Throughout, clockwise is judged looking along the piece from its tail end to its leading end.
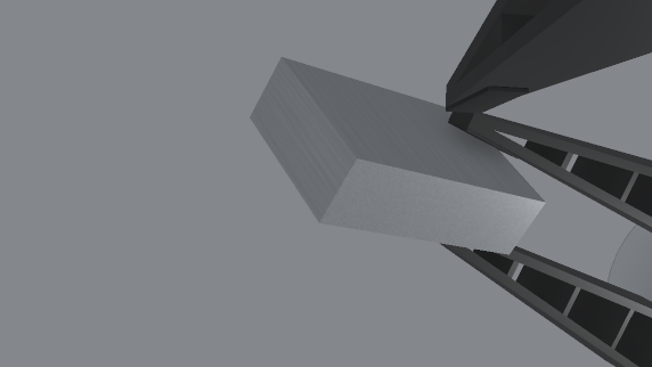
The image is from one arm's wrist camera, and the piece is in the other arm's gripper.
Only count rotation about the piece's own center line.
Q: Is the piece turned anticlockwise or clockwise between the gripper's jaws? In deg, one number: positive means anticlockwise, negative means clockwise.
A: 18.0
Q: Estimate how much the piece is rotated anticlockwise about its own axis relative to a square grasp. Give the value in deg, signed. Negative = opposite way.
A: 18.0
